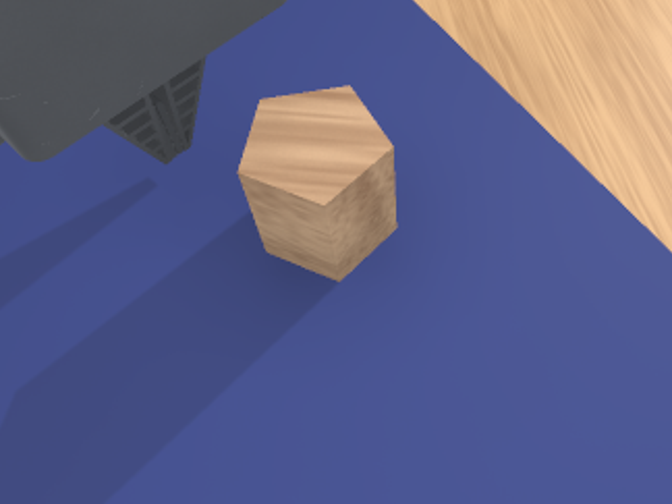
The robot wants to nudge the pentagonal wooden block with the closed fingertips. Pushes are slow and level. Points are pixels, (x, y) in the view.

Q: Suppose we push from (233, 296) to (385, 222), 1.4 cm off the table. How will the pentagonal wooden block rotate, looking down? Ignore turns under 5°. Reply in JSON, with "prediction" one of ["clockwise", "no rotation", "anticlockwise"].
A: {"prediction": "anticlockwise"}
